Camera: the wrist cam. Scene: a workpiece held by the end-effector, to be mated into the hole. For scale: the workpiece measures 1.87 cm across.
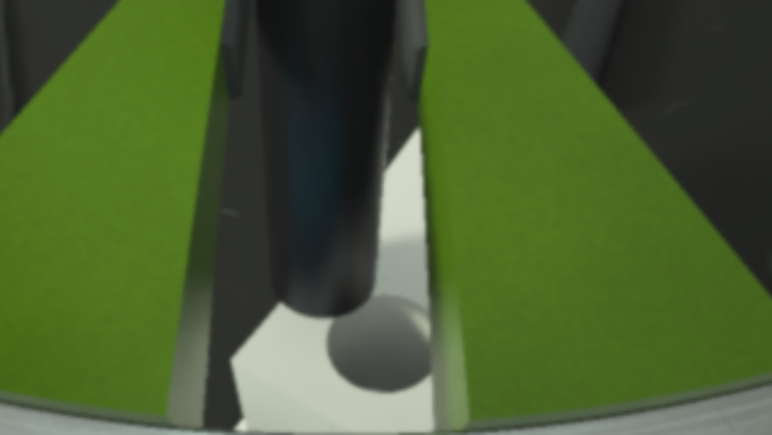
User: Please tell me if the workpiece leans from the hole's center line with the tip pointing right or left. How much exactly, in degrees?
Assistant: right, 0.8 deg
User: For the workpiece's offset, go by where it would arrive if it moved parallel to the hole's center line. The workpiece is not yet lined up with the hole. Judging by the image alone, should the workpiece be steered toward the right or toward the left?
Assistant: Toward the right
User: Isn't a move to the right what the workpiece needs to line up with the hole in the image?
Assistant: Yes
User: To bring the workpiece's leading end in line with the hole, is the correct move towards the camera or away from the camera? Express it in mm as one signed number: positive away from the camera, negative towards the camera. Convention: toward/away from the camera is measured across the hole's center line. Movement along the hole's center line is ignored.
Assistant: -10
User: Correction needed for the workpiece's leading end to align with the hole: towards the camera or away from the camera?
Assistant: towards
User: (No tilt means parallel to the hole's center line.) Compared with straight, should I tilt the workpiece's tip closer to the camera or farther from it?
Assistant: Farther from the camera.
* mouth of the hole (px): (384,342)
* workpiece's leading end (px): (323,277)
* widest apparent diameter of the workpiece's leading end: 105 px
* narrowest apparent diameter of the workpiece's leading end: 80 px
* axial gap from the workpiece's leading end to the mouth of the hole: 6 mm
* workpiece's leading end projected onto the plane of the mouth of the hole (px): (323,291)
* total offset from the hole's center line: 15 mm
